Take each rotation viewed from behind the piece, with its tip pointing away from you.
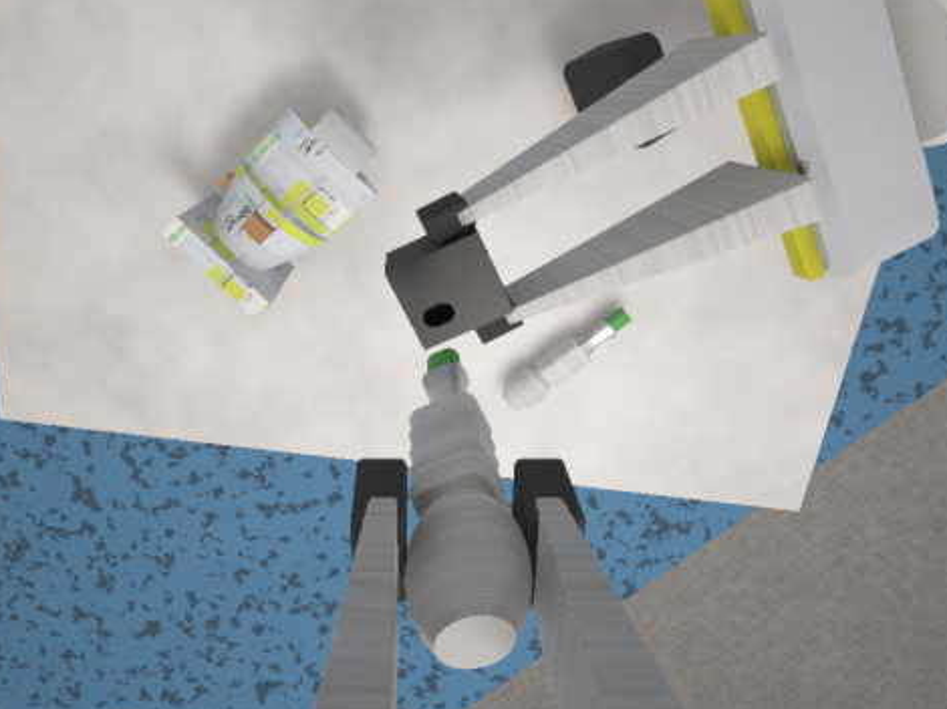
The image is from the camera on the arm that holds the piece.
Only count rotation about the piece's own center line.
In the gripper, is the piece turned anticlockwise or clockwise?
anticlockwise

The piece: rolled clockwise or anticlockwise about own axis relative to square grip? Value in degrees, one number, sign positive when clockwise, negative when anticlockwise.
-26
